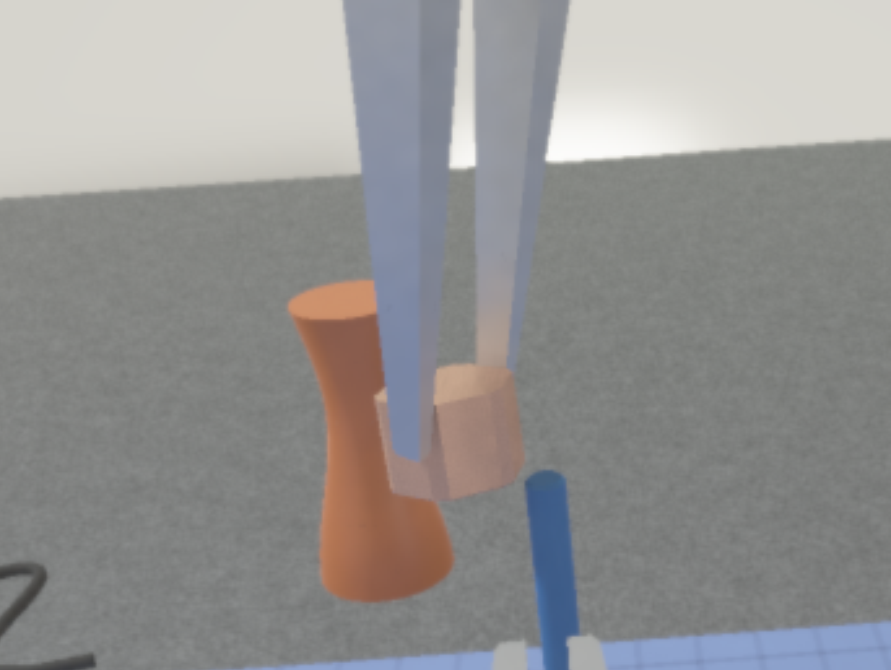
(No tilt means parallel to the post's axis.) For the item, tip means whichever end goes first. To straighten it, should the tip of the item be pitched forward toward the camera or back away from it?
The tip should be pitched back away from the camera.
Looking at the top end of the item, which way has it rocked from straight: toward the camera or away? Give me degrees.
Away from the camera, 6°
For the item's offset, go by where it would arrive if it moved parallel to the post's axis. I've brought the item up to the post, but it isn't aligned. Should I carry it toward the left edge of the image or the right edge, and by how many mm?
The right edge, 15.7 mm
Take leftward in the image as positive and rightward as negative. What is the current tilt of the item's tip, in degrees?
-2°
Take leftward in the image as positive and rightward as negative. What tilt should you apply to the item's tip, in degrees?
2°
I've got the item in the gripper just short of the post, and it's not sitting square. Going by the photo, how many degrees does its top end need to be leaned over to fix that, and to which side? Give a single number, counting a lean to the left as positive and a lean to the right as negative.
-2°
